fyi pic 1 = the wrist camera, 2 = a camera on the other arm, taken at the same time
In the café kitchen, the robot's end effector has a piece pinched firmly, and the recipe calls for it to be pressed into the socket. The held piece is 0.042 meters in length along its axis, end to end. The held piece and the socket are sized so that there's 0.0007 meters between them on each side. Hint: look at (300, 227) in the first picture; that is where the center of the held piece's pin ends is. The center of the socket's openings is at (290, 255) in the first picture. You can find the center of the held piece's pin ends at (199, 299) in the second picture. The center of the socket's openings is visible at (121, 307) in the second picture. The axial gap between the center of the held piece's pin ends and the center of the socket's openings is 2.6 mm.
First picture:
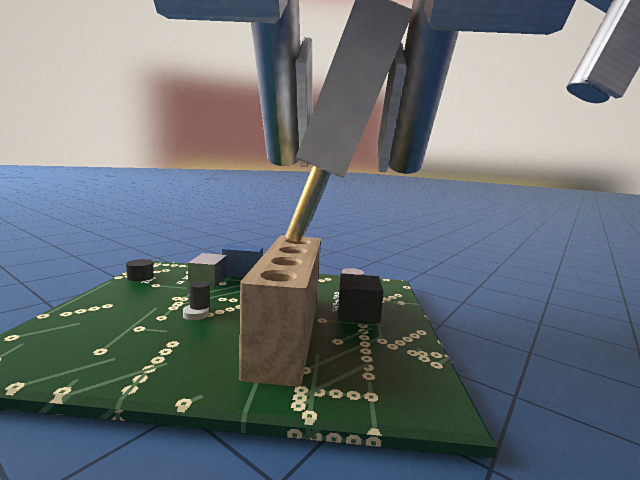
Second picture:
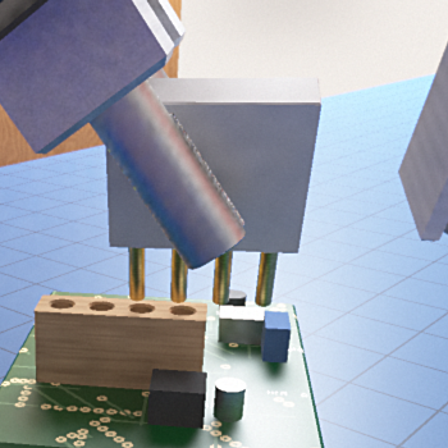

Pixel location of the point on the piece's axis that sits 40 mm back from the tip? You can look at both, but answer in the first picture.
(373, 45)

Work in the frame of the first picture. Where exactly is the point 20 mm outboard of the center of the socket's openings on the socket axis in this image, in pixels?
(295, 144)

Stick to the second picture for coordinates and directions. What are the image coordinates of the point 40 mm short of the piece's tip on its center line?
(210, 102)

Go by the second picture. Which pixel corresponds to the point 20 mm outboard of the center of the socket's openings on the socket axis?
(123, 207)

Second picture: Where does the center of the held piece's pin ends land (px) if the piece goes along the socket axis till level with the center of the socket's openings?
(198, 311)

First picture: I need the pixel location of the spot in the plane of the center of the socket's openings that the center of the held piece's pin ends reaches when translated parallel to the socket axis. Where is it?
(300, 238)

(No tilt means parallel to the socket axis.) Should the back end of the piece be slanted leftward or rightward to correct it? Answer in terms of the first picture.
It should be slanted leftward.

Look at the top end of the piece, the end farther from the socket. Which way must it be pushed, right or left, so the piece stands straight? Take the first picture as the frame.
Left

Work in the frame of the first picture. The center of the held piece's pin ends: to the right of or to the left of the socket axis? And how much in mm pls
right, 2 mm

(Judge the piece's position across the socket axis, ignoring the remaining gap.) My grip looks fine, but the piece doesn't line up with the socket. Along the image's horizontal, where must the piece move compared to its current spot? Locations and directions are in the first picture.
To the left of it.

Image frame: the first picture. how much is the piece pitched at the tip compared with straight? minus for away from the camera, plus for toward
-3°

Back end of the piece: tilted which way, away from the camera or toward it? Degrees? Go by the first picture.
Toward the camera, 3°

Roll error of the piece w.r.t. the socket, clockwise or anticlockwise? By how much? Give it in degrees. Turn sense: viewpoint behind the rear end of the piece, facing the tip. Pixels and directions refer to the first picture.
0 deg

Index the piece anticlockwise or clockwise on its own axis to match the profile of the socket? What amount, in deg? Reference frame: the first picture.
0 deg

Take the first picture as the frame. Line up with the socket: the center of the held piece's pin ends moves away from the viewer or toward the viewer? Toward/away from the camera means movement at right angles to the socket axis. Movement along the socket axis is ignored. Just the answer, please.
toward

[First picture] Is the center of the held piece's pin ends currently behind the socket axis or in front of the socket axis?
behind

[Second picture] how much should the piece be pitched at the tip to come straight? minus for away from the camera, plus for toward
+19°

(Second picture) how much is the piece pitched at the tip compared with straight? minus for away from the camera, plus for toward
-19°
